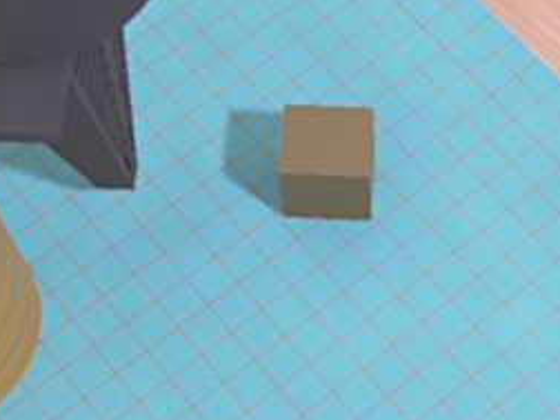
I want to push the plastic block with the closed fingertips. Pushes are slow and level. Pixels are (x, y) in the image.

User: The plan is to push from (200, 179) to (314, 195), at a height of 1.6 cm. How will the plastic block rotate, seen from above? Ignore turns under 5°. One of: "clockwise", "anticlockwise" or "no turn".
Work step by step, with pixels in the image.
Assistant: In the image, it goes mostly right.
The center of mass is at (328, 163).
The push's line passes below the center of mass.
Pushing right, below the center of mass, turns it counterclockwise.
Answer: anticlockwise
